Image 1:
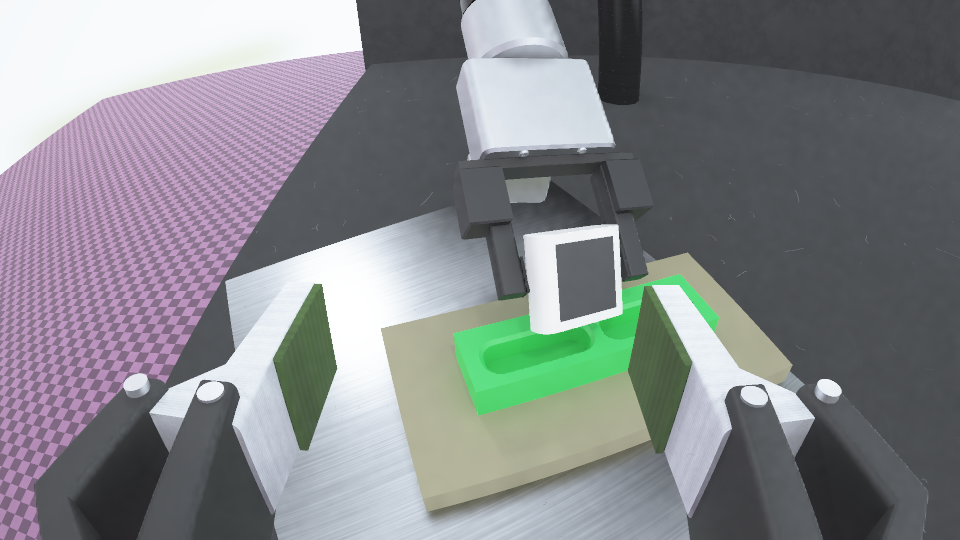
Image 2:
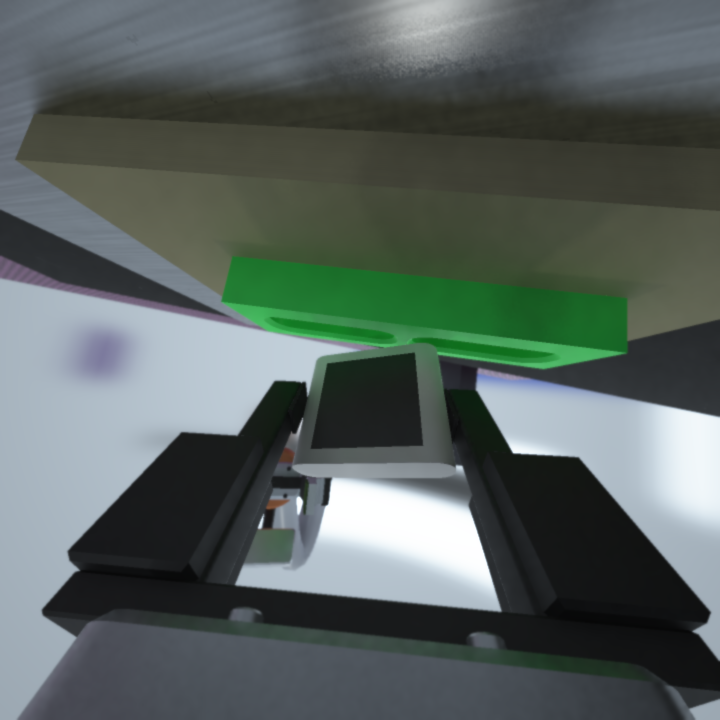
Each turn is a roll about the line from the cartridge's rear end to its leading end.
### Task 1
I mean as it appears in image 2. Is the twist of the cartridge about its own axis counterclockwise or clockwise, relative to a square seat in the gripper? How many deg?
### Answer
counterclockwise, 15.0 deg
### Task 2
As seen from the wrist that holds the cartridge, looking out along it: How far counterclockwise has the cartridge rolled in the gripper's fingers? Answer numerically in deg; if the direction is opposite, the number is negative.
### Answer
+15.0
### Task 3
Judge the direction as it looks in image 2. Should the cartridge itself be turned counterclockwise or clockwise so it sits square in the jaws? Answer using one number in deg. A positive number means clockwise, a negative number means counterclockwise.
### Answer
+15.0
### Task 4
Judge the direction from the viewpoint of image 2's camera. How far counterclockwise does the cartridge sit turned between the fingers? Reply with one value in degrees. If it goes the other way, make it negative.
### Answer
+15.0
